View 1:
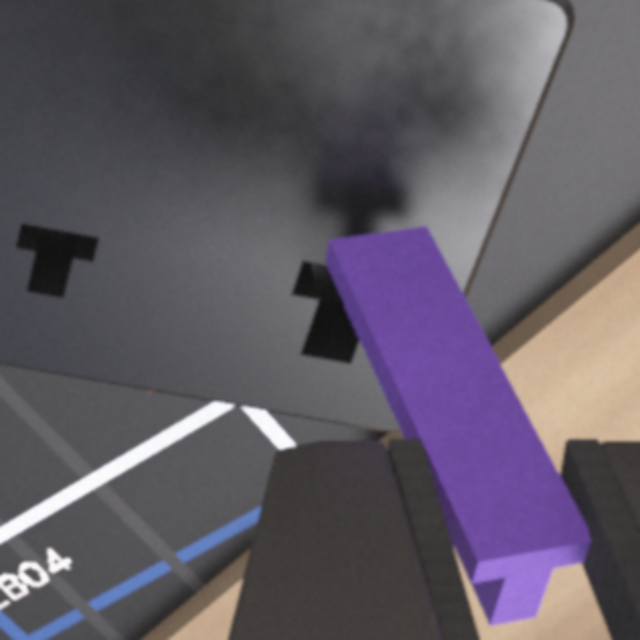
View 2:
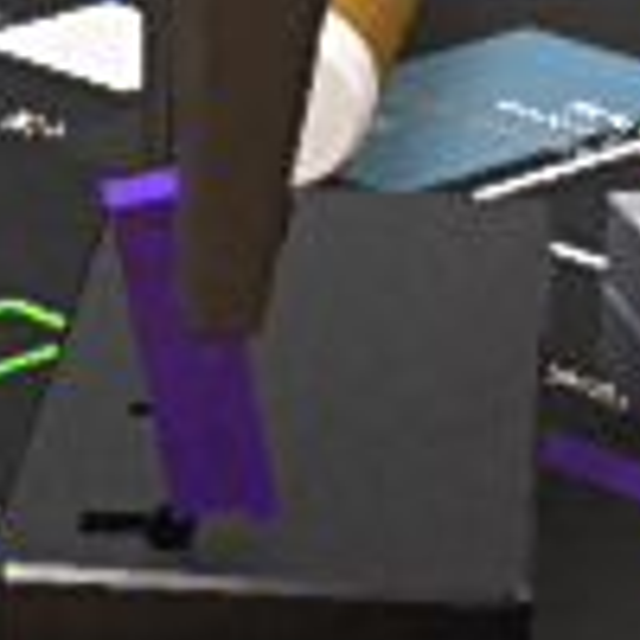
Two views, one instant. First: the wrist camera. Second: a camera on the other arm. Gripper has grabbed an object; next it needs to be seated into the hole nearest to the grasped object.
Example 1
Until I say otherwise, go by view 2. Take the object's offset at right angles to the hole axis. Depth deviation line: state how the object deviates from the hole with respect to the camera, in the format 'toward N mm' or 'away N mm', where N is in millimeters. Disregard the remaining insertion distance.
toward 0.8 mm
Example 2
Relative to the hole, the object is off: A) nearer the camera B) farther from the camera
A
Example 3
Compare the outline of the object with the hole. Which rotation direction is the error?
Counterclockwise
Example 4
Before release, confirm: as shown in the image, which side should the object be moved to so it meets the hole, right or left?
Left
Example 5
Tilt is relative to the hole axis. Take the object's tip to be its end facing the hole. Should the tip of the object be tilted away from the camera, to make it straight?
No
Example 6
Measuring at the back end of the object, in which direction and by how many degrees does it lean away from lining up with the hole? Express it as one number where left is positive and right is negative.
+10°
